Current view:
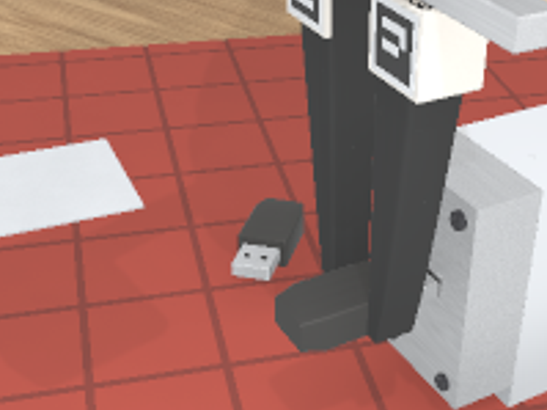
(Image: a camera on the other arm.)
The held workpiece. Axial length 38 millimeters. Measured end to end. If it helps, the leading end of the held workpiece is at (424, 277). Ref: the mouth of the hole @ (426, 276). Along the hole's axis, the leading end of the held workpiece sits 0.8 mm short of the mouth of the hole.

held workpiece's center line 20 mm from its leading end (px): (355, 301)
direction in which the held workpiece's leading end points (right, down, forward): [0.85, -0.31, 0.44]
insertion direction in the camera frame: [0.85, -0.30, 0.44]
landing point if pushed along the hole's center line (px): (426, 276)
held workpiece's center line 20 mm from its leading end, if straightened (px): (354, 300)
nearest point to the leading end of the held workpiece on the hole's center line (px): (424, 277)
